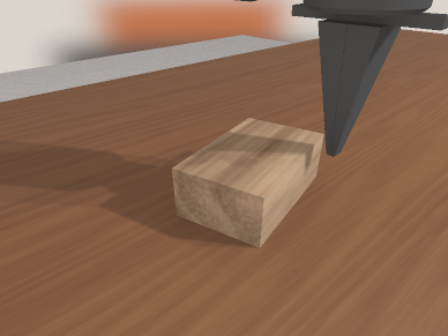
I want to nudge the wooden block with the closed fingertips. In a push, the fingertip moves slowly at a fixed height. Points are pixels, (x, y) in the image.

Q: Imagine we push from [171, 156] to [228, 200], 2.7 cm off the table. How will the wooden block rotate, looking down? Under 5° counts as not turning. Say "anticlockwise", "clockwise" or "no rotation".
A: anticlockwise
